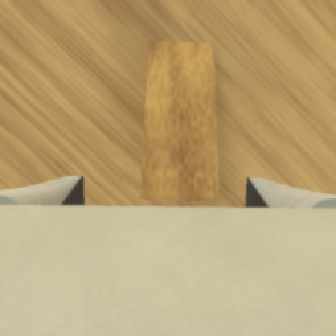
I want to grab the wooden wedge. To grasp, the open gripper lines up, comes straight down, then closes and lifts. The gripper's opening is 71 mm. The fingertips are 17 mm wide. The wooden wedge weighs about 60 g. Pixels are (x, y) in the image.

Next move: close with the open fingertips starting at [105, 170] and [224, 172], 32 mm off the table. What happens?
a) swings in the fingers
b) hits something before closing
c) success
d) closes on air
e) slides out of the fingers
c
